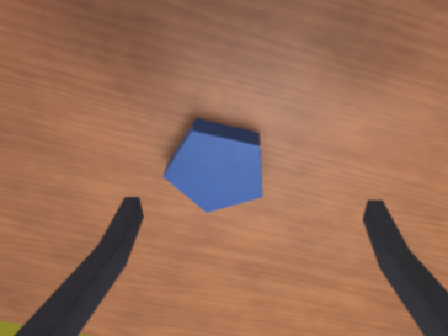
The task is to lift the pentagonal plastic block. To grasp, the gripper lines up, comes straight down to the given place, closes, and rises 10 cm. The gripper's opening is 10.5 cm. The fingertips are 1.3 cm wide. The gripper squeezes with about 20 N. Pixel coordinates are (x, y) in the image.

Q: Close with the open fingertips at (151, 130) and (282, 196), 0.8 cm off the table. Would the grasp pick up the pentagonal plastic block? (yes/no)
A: yes
